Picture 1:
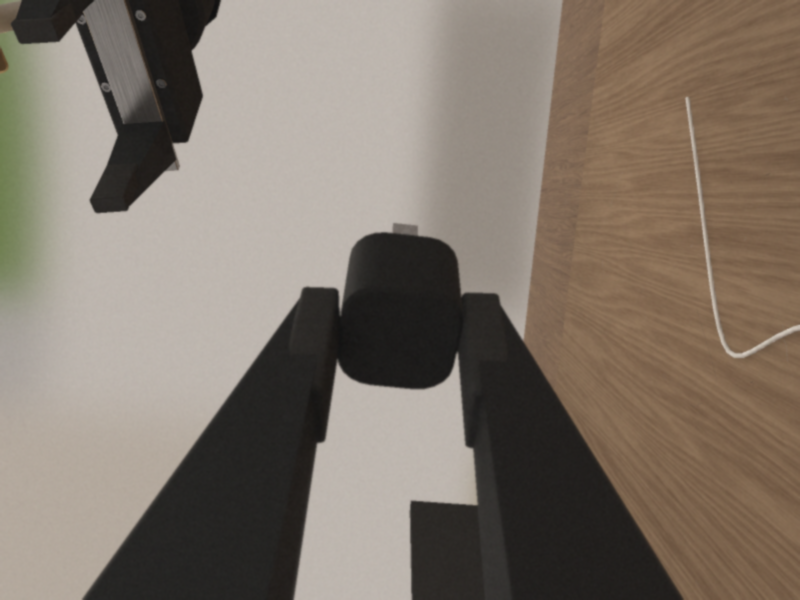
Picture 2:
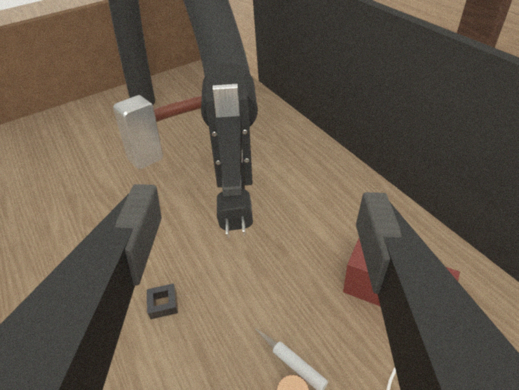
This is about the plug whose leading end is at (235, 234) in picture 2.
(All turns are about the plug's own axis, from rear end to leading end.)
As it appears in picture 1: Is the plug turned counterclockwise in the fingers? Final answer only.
No

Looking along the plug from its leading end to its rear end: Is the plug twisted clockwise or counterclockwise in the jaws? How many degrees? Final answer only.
Counterclockwise, 5.0°
